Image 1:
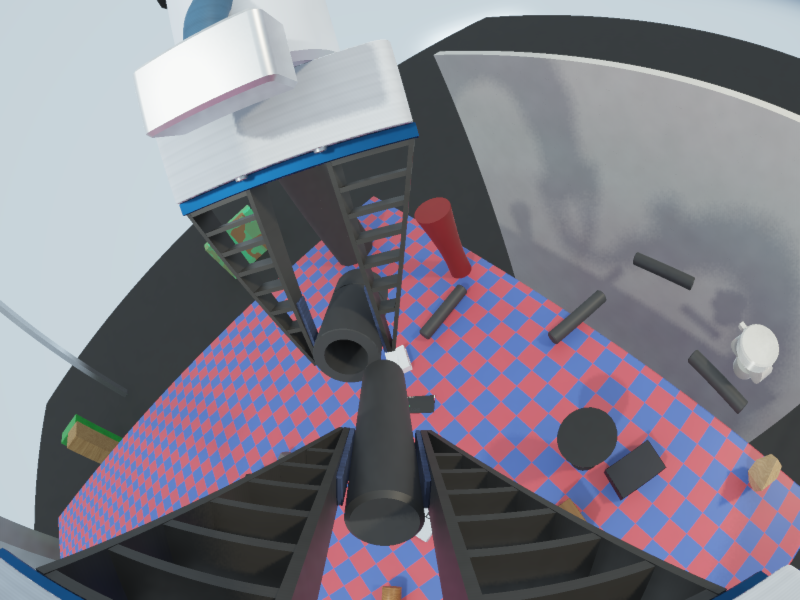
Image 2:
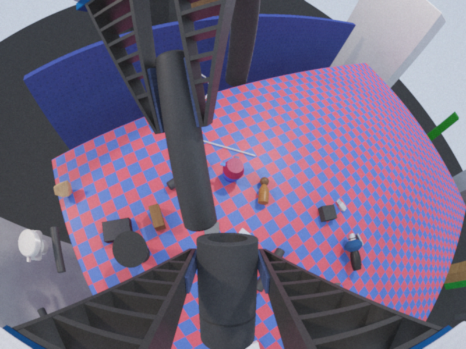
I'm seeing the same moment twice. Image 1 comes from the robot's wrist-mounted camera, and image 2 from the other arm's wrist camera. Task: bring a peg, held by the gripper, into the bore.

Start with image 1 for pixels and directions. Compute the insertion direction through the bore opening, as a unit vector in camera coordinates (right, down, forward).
[0.03, -0.49, 0.87]

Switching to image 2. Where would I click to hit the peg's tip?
(201, 224)

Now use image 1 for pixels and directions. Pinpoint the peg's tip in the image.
(383, 377)

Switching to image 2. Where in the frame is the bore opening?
(227, 238)

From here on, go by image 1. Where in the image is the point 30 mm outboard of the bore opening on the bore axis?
(335, 406)

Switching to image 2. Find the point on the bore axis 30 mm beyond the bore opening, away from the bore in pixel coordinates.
(227, 177)

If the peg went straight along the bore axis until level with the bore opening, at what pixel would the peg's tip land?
(201, 233)

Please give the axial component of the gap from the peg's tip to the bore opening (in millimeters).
4.9

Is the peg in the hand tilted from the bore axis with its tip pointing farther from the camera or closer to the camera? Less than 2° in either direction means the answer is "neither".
Farther

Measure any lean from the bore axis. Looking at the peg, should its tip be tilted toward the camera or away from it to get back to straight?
toward

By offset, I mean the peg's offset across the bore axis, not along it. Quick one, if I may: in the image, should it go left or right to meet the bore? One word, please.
right

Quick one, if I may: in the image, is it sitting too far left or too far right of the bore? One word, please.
left

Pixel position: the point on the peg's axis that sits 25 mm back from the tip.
(192, 180)

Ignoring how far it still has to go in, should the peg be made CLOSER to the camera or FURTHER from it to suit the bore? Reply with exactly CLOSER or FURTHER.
CLOSER

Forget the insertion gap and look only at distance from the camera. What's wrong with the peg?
Too far from the camera.

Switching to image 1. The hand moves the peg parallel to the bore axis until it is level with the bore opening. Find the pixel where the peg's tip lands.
(384, 370)

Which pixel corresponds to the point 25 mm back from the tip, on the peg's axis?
(383, 402)

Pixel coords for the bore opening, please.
(346, 357)
